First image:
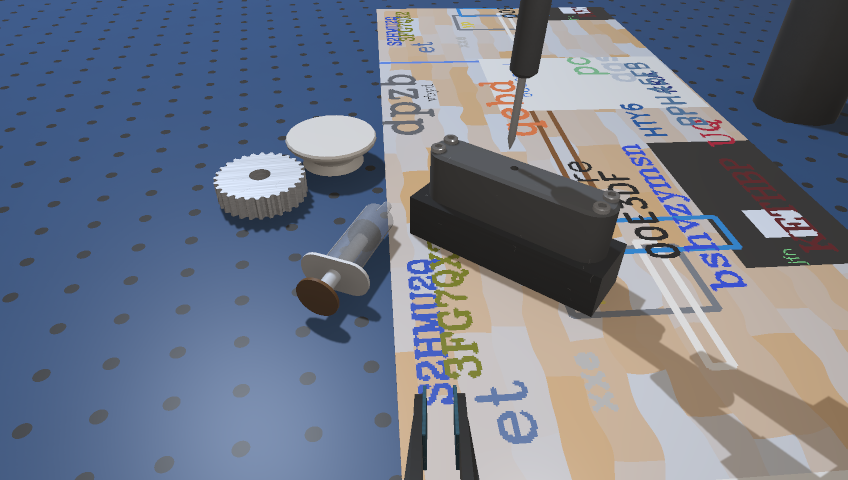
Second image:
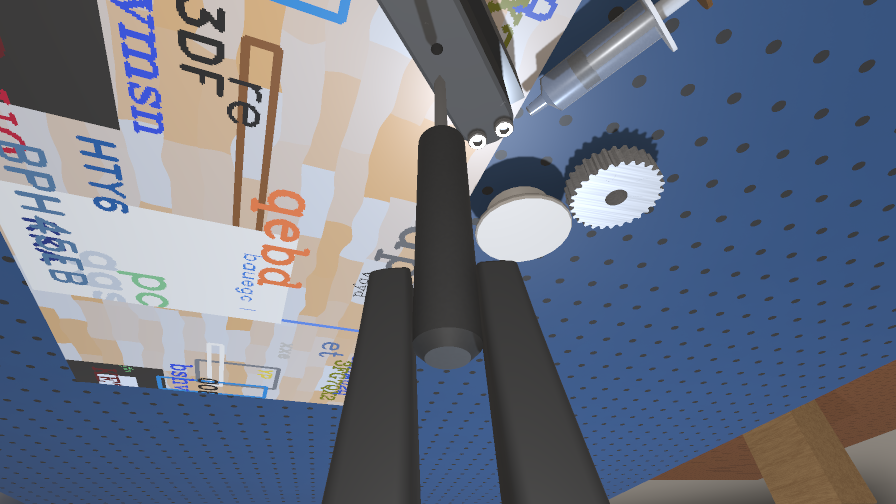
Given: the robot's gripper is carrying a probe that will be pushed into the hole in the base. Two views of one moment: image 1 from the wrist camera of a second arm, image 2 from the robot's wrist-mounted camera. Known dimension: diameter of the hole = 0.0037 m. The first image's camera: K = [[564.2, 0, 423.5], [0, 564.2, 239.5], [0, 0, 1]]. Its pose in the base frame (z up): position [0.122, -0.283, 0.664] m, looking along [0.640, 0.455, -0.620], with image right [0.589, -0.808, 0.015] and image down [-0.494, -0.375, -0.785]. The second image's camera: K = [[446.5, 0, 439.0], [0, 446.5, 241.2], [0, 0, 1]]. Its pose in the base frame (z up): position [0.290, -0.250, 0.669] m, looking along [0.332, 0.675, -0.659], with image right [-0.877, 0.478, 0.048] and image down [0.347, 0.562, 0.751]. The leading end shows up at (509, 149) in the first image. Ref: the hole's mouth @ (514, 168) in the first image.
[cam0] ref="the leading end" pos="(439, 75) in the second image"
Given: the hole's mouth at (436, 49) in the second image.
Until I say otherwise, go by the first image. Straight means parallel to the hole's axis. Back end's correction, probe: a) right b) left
b
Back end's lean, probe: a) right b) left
a
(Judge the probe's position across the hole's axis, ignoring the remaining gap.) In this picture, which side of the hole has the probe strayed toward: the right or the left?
It has strayed toward the left.
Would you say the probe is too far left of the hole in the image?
Yes
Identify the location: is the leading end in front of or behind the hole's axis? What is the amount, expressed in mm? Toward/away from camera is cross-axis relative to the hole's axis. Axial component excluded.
Behind, 3.4 mm
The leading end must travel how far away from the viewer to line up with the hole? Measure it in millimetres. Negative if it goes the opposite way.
-3.4
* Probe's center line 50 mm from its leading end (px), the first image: (530, 30)
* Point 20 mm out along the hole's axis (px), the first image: (520, 125)
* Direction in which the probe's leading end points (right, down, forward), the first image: [-0.06, 0.77, 0.63]
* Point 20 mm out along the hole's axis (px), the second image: (440, 84)
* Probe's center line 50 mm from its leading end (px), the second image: (442, 185)
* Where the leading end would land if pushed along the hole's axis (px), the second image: (438, 64)
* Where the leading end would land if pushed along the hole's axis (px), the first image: (507, 163)
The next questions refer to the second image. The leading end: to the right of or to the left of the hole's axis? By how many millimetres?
Right, 0.1 mm
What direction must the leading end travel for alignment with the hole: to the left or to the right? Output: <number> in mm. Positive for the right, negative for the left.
-0.1
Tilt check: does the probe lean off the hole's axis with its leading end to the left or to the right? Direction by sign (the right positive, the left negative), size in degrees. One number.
2
